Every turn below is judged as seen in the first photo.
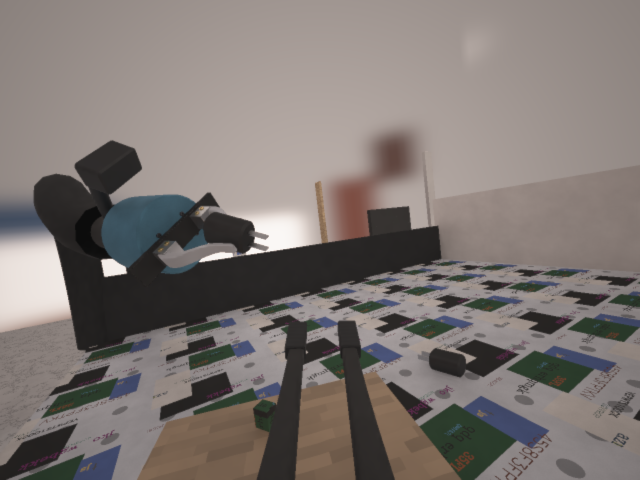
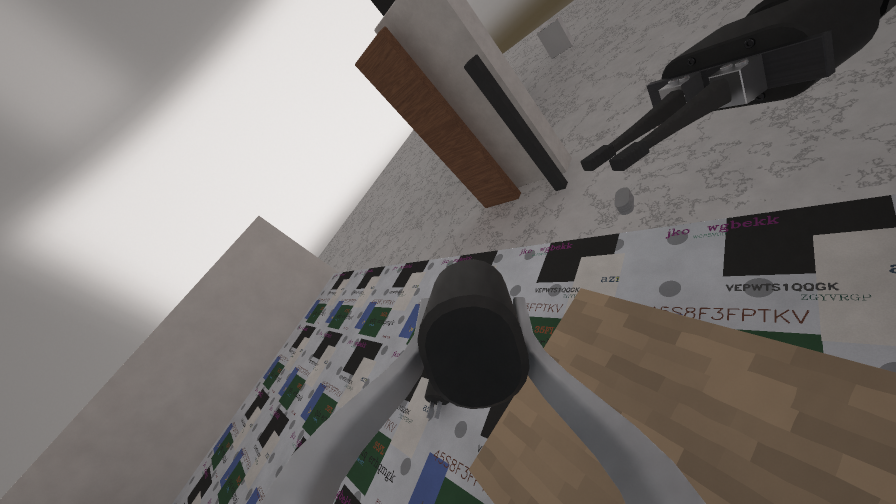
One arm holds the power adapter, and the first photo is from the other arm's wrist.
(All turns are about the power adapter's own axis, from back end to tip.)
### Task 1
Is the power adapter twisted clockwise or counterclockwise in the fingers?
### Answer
Clockwise
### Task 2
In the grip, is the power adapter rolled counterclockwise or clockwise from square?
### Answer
Clockwise
